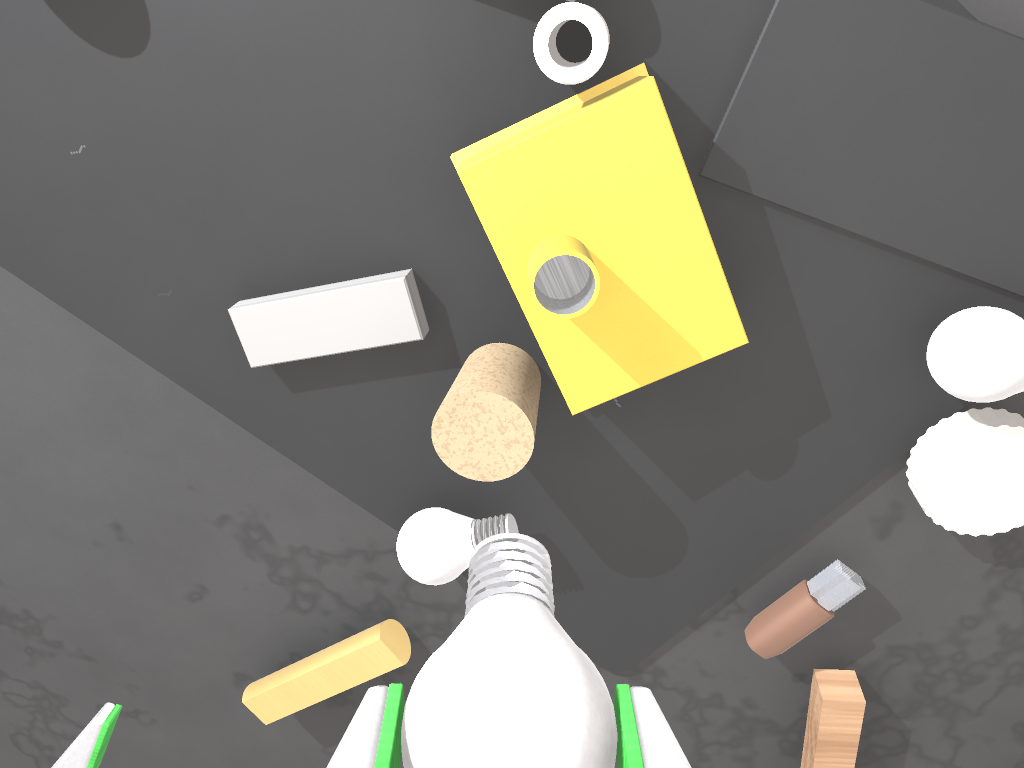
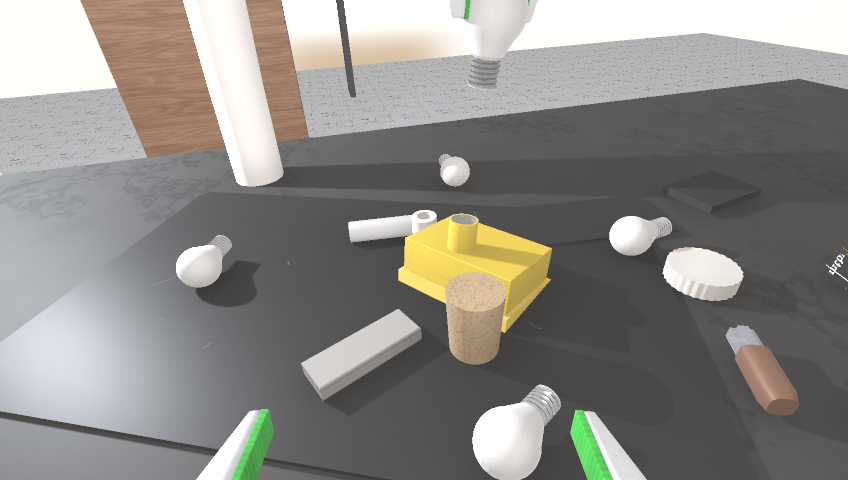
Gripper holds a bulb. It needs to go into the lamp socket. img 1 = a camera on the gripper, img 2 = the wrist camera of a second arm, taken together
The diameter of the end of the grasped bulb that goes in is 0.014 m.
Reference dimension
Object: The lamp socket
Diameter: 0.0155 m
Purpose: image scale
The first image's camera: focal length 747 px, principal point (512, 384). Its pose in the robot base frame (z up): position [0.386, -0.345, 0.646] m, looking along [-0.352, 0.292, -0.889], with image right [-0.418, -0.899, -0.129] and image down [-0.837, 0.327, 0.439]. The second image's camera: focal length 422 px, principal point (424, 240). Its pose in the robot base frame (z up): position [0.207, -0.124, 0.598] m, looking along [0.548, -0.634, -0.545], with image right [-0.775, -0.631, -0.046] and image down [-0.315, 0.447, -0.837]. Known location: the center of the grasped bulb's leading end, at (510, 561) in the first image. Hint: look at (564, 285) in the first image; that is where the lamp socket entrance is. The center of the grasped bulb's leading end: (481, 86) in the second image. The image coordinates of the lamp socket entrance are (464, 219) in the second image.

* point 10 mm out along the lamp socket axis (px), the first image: (567, 296)
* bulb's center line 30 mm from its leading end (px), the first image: (509, 725)
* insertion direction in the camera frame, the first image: [0.00, -0.39, 0.92]
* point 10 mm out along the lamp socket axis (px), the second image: (465, 204)
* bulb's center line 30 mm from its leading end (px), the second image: (494, 15)
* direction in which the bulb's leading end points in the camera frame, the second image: [-0.11, 0.82, 0.56]
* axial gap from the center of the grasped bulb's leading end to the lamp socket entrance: 80.8 mm
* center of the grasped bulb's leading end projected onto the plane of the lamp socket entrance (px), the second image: (465, 240)
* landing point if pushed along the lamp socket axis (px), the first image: (509, 377)
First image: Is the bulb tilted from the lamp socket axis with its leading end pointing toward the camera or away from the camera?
toward
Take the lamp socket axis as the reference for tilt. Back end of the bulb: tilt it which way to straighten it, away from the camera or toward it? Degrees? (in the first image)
Toward the camera, 8°
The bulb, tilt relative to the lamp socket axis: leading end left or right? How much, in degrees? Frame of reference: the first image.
right, 1°
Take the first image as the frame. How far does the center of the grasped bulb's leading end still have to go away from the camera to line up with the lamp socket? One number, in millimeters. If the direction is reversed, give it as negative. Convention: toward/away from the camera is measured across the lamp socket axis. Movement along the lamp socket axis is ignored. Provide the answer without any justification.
-23.6
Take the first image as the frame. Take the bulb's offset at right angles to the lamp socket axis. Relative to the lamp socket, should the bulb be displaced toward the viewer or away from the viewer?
Toward the viewer
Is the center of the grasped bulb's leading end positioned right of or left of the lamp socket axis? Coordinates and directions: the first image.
left
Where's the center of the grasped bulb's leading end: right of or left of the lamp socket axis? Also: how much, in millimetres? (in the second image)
right, 2.3 mm
